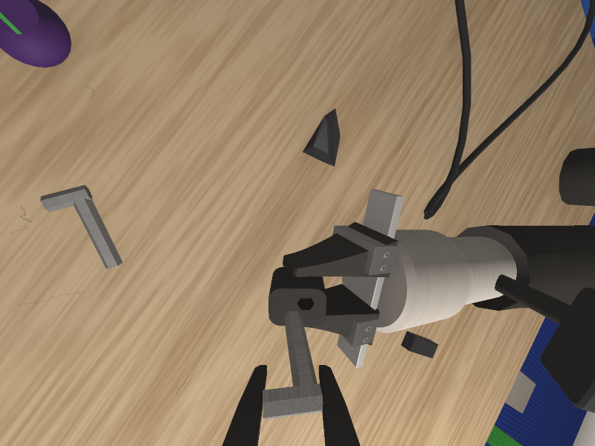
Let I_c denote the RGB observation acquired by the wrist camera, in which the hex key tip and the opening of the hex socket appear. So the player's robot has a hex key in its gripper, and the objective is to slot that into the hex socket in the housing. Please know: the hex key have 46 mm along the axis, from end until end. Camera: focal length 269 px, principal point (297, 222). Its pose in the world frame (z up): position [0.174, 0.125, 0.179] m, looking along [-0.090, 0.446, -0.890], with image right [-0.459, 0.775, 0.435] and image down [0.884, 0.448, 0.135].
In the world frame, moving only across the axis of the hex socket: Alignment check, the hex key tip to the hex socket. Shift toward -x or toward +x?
-x

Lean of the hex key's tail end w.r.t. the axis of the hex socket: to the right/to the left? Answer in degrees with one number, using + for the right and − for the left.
+8

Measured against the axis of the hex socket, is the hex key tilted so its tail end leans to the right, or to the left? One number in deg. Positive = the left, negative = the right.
-8

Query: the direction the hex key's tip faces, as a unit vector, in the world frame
[-0.30, 0.18, -0.94]

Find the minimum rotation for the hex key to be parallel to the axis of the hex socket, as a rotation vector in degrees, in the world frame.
[6, 4, -1]

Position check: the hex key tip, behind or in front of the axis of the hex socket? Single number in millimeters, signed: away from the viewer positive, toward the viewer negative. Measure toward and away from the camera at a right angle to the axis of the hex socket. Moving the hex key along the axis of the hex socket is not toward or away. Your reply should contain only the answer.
-0.4

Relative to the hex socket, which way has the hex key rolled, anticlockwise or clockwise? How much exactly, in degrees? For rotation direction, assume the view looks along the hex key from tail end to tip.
1 degree anticlockwise
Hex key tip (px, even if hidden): (292, 317)
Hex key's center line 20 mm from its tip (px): (298, 349)
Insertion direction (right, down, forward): [0.00, -0.31, 0.95]
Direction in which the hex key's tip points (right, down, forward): [-0.13, -0.31, 0.94]
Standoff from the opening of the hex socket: 11.4 mm
